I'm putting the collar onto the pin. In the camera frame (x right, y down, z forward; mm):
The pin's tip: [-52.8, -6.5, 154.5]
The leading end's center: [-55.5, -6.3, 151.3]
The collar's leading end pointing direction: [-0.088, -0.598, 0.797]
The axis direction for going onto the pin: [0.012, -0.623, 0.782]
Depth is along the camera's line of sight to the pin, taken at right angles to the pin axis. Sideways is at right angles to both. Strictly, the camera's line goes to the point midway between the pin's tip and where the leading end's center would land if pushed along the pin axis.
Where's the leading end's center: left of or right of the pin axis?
left
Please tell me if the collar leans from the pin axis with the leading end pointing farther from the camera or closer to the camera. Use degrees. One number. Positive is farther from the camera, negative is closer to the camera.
4
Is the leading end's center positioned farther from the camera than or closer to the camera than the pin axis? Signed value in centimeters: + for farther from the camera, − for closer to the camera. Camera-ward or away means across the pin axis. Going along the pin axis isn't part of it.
0.0
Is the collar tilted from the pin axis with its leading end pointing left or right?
left
